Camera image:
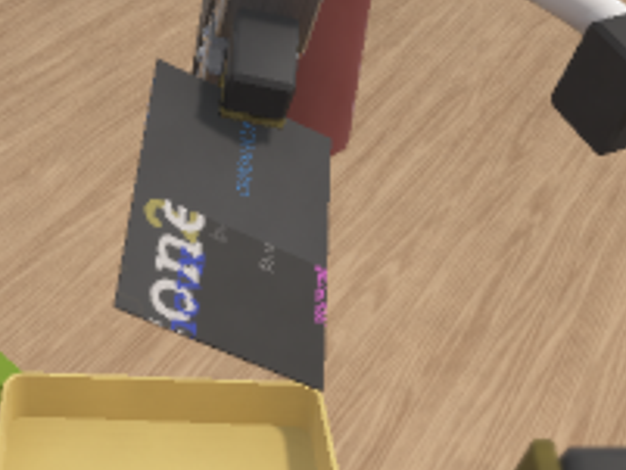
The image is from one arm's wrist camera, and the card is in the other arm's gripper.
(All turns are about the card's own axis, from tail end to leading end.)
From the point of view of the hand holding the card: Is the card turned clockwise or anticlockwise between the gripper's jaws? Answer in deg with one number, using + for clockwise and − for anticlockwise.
-17.0

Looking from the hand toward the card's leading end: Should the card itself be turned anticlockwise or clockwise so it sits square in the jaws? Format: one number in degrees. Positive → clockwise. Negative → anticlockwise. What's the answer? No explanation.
17.0

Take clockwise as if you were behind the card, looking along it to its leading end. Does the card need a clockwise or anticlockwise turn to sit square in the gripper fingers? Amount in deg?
17.0° clockwise

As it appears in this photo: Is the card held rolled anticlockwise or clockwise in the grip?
Clockwise
